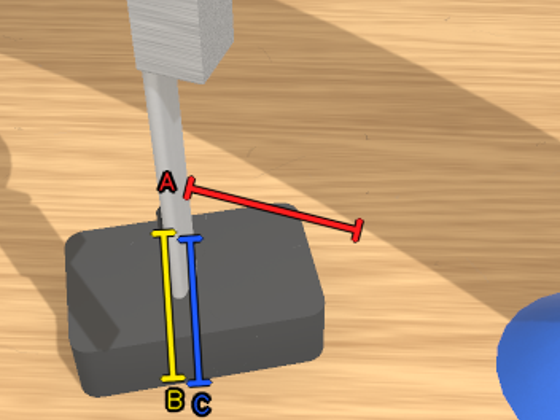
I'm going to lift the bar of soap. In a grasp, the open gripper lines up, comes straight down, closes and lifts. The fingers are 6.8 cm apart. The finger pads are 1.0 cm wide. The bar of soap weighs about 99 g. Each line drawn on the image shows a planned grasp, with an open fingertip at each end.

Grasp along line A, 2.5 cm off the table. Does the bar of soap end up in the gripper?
No.
